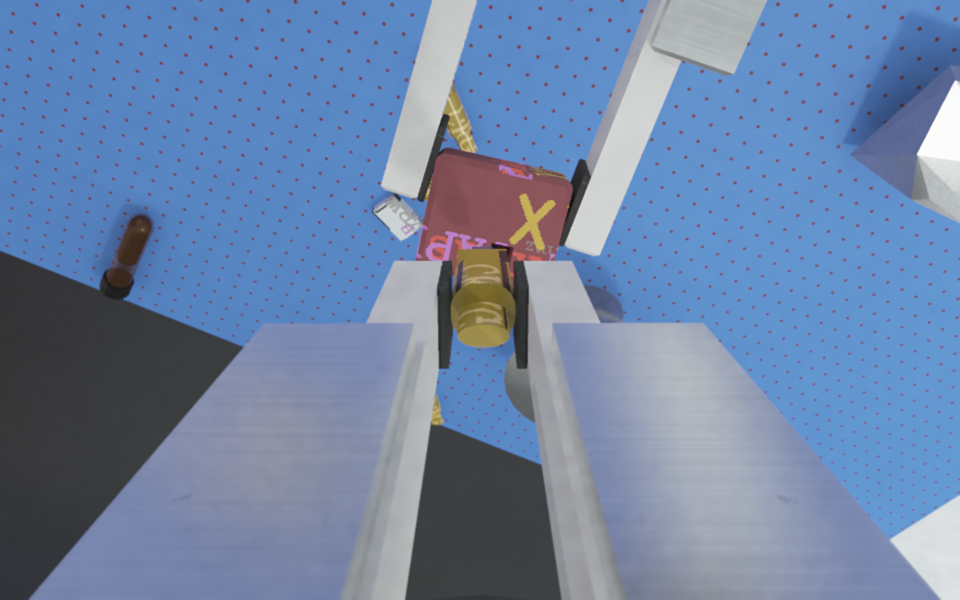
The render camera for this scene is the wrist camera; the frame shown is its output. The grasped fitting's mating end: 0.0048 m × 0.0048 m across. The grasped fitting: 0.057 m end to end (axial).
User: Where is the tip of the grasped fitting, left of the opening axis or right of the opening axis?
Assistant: Left
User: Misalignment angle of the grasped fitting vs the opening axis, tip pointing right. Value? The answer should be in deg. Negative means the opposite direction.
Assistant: 0
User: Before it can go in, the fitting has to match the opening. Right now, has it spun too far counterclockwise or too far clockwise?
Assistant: counterclockwise
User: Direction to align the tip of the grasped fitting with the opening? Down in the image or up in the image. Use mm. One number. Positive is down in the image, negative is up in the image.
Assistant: 1.7
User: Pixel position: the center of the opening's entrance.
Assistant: [500, 255]
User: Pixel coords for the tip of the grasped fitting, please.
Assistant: [482, 256]
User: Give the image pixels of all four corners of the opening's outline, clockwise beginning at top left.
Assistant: [491, 242], [513, 247], [508, 268], [486, 264]
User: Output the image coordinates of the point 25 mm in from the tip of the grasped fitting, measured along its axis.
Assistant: [482, 284]
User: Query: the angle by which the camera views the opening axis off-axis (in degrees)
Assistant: 13
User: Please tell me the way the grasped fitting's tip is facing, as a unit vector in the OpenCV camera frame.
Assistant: [0.01, -0.29, 0.96]
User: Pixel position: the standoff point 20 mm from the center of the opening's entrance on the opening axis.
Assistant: [502, 276]
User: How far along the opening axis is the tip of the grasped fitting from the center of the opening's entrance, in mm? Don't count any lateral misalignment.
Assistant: Can't tell exactly from nearly end-on: probably 0 to 14 mm. A side view would help.
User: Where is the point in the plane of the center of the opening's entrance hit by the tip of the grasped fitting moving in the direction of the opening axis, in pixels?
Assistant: [482, 249]
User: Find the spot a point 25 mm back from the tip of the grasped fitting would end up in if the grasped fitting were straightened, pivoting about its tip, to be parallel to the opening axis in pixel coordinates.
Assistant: [482, 284]
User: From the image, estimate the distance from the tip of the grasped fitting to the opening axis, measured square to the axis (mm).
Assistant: 4.7
